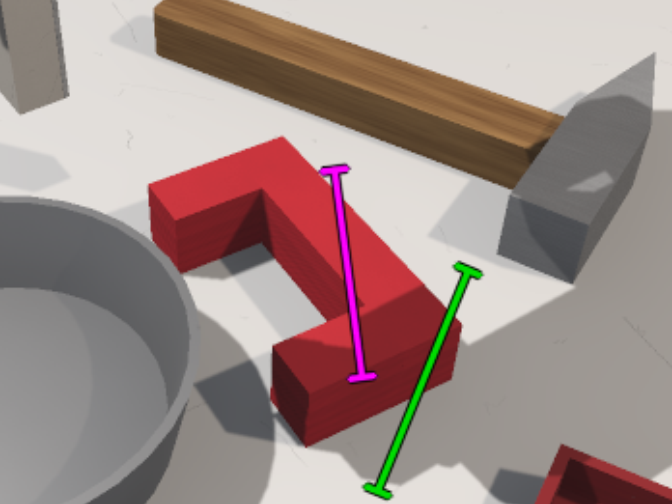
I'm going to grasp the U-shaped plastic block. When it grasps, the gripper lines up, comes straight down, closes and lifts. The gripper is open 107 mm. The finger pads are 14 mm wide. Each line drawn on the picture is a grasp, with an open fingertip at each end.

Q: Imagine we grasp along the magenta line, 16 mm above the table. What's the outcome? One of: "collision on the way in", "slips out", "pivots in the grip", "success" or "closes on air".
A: collision on the way in
